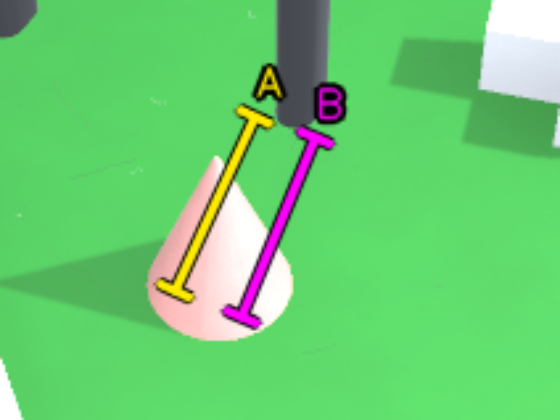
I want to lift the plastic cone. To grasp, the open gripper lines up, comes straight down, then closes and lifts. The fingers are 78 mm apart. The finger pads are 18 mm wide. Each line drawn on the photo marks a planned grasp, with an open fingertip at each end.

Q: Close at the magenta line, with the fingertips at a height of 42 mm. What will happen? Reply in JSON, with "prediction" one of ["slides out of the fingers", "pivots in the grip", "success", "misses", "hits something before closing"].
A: {"prediction": "misses"}
